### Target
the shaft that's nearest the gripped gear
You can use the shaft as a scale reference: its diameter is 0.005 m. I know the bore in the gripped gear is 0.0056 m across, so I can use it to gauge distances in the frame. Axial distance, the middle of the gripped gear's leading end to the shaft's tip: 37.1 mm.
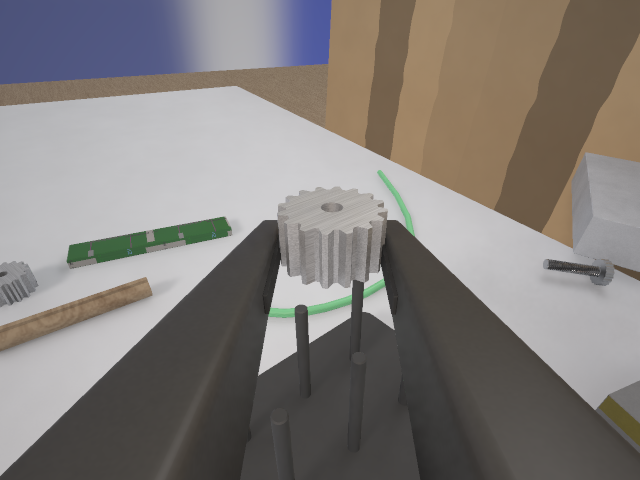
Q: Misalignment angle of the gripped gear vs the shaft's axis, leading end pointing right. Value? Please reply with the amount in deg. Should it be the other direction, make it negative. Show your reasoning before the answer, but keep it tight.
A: Leading end at [331, 257]
10 mm back along its center line: [331, 224]
If it were straight, that would be at [331, 224]
The difference has a component of 0.1 px right
At about 3.92 px/mm, that's 0.1 / 3.92 = 0.0 mm
Its tail end leans asin(0.0 / 10) = 0° that way
Answer: 0
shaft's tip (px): [359, 357]
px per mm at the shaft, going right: 3.2
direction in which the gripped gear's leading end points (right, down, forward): [0.01, 0.86, 0.51]
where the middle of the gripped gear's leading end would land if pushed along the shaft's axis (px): [331, 353]
